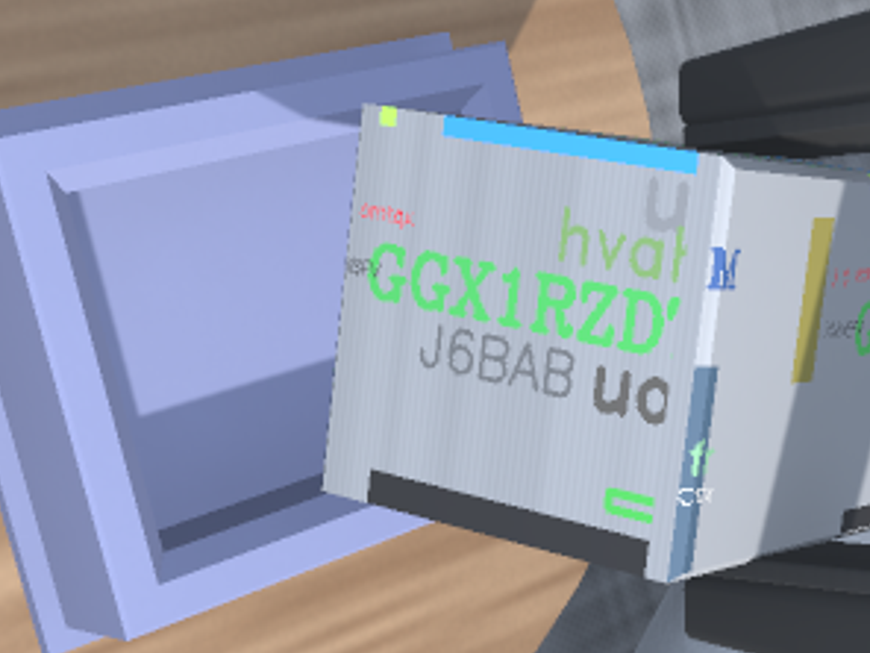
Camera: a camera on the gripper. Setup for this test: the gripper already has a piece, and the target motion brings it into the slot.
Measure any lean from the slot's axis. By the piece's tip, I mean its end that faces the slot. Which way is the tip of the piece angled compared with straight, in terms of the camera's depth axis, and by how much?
Toward the camera, 17°
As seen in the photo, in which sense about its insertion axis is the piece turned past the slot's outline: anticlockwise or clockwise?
clockwise
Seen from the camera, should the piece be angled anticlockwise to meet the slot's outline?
Yes
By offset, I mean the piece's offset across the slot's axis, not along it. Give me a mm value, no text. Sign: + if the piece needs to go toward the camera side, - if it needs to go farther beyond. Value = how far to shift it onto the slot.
1.0
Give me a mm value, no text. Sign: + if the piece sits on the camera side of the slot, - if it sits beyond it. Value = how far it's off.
-1.0
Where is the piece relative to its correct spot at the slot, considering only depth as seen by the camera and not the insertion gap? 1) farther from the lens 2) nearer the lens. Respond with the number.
1
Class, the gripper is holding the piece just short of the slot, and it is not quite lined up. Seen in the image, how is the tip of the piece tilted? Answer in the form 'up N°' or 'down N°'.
up 11°
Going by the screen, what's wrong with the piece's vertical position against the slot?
It's high
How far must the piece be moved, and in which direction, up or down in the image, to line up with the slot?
1.2 mm down
